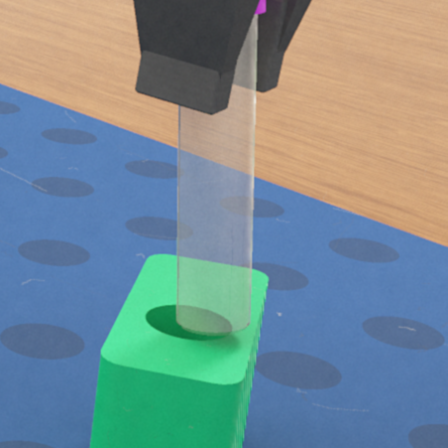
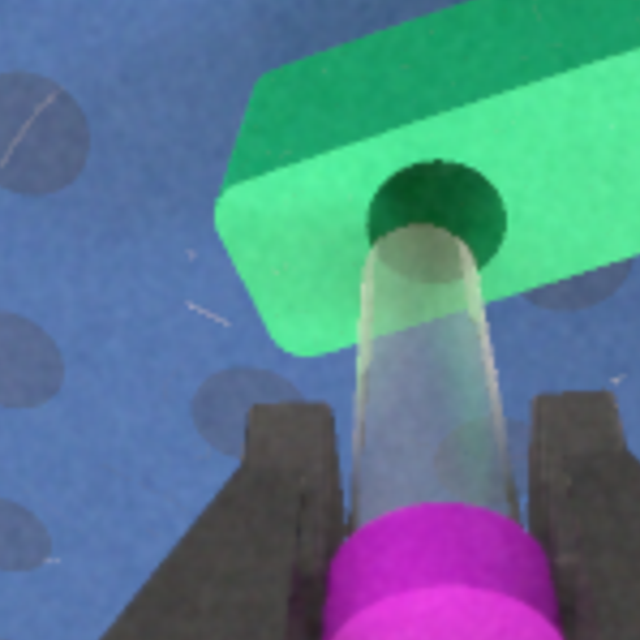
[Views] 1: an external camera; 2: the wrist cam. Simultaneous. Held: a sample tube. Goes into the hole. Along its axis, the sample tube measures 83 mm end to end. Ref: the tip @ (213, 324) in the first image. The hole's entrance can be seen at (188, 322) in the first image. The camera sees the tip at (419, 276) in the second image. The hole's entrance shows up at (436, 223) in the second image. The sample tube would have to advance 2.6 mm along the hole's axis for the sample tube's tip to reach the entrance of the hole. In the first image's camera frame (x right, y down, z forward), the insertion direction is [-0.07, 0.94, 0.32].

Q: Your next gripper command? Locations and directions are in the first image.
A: Tilt the sample tube's back end 6.8 degrees to the right and 3.4 degrees nearer to the camera, pivoting on its tip. Shift the sample tube 5.6 mm to the left and 5.3 mm further from the camera. Then guide it straight in.
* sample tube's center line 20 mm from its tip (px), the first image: (214, 240)
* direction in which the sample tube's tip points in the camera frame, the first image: [0.03, 0.97, 0.24]
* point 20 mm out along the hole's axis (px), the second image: (441, 296)
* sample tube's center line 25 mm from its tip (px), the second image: (424, 354)
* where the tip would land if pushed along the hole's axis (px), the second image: (419, 267)
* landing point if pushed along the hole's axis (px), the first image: (211, 334)

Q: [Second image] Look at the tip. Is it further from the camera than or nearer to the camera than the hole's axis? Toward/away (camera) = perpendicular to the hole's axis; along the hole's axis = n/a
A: further
